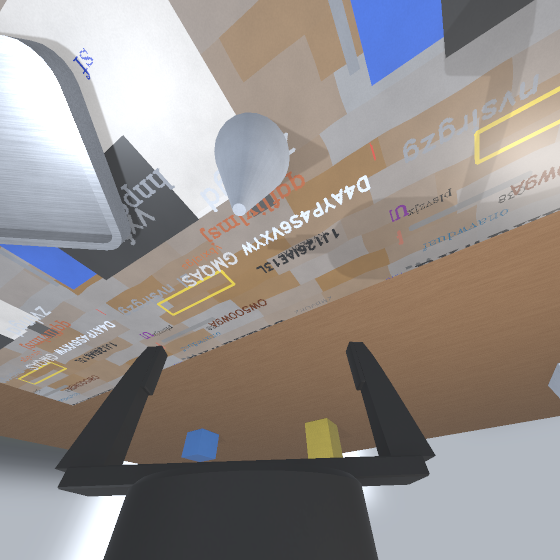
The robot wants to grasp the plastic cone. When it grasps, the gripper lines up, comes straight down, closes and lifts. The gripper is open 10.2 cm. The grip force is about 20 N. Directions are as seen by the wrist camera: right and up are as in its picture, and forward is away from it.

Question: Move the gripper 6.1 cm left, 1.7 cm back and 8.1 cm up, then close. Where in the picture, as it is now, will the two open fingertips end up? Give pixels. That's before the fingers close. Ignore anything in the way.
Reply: [21, 193] and [233, 192]

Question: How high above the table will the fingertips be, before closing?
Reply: 6.7 cm

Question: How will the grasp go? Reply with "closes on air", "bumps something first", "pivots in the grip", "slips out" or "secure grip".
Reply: bumps something first
